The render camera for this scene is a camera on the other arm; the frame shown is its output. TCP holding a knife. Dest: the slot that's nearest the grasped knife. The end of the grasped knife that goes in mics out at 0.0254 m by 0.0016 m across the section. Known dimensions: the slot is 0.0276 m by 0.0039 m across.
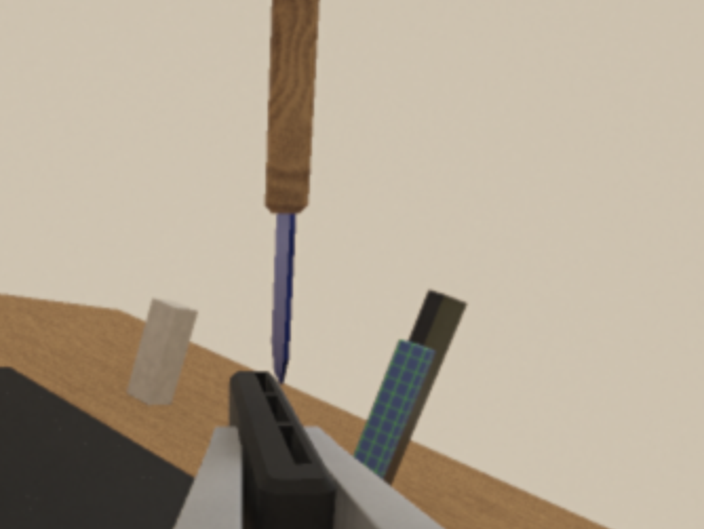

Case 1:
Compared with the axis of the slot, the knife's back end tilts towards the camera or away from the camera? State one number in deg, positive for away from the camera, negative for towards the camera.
0
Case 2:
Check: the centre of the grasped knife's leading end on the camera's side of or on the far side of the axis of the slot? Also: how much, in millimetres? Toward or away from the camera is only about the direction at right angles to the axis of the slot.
Camera's side, 0.7 mm
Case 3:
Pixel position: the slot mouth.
(276, 408)
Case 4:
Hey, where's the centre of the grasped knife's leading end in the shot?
(278, 378)
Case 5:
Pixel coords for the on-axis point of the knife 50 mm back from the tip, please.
(286, 186)
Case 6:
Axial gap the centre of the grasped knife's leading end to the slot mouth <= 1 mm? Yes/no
No
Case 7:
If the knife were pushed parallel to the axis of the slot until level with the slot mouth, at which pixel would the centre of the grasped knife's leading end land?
(277, 408)
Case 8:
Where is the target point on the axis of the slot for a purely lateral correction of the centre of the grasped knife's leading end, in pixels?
(278, 377)
